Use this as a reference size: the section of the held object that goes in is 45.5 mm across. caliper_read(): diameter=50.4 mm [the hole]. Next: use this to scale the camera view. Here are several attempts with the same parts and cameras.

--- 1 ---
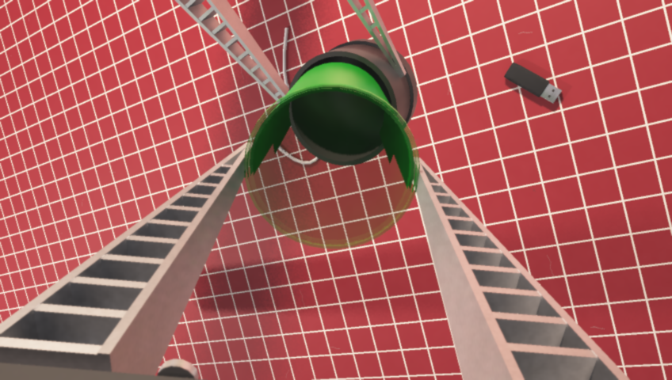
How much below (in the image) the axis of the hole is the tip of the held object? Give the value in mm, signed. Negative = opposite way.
-0.7

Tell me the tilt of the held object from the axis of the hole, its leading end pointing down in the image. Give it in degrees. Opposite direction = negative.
-1

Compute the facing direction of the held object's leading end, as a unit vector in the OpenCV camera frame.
[0.02, -0.40, 0.92]

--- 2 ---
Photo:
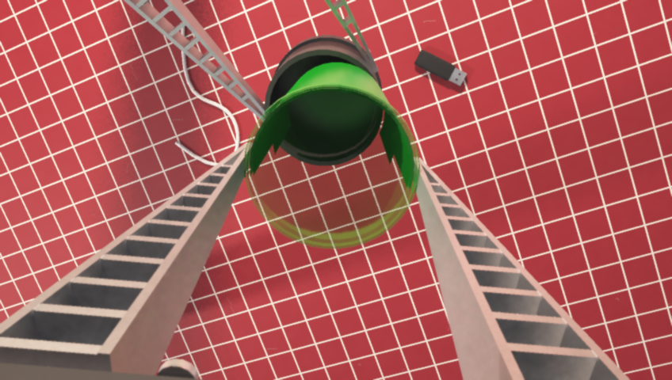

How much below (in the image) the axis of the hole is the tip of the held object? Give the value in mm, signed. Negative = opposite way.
0.6

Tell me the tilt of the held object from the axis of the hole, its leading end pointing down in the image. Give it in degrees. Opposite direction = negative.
0

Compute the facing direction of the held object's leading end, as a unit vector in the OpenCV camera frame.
[0.02, -0.40, 0.92]

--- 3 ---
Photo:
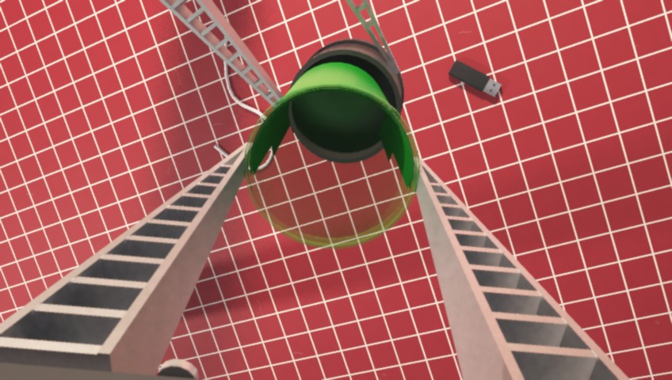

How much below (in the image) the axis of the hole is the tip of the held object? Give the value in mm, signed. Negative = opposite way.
-0.2

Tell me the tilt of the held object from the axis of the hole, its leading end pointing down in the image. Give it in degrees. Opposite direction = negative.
-2

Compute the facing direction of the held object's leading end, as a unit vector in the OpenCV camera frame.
[0.02, -0.40, 0.92]

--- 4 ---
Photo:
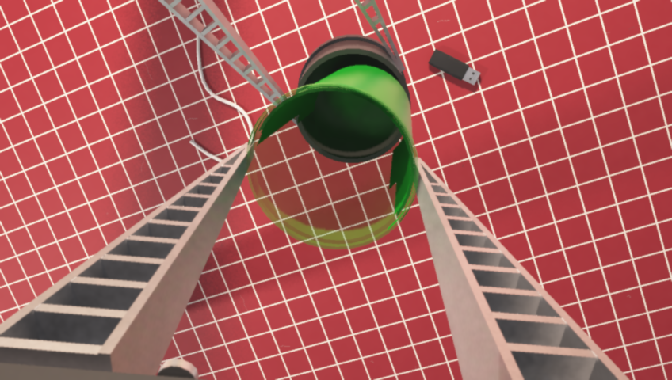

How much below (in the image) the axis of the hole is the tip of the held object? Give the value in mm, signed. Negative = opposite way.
1.5

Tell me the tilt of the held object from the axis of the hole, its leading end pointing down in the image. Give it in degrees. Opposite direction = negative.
1

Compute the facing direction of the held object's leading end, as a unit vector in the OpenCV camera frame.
[0.18, -0.38, 0.91]

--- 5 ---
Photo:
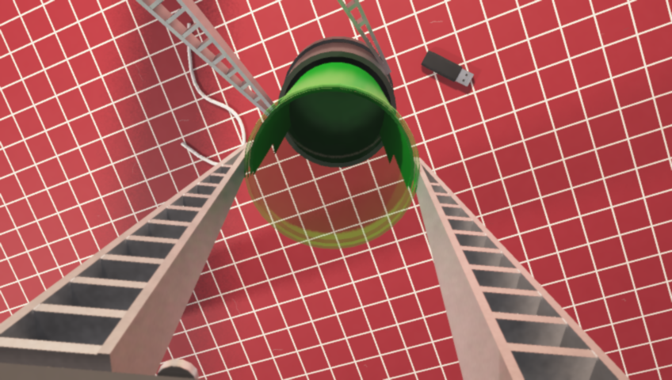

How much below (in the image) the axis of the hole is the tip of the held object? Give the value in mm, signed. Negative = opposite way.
0.0

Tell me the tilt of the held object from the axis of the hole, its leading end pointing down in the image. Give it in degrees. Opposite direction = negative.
0

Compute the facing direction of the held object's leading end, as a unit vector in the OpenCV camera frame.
[0.02, -0.40, 0.92]

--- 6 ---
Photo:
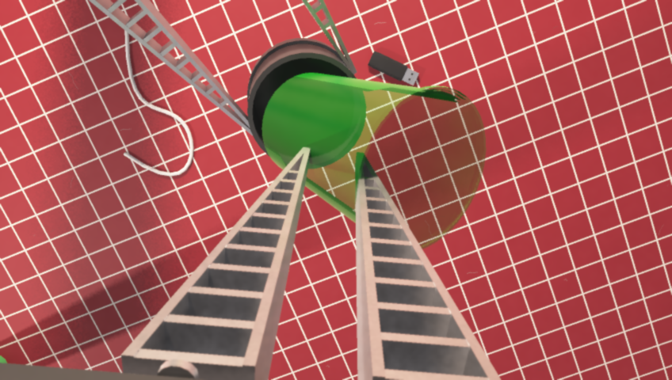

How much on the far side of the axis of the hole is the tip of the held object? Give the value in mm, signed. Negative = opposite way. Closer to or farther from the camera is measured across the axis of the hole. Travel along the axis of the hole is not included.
2.2

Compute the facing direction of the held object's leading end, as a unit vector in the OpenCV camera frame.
[-0.56, -0.31, 0.77]
